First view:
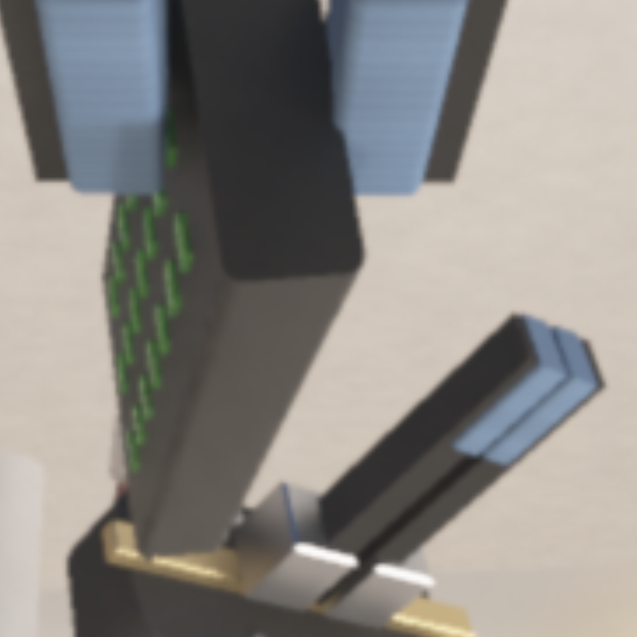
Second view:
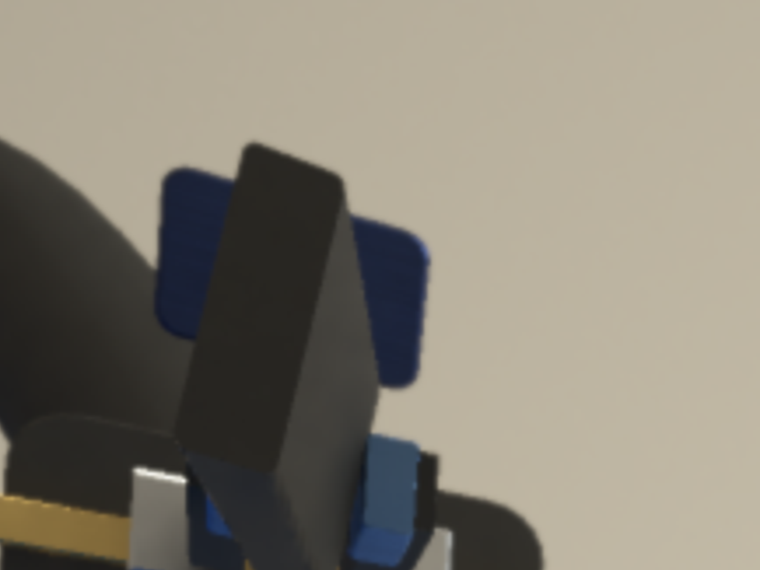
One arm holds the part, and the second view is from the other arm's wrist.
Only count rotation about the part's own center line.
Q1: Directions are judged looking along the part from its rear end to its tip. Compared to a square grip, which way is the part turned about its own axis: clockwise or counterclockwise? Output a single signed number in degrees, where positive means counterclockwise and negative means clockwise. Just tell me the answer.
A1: 8

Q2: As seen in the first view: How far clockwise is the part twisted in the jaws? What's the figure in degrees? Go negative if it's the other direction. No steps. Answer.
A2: -8
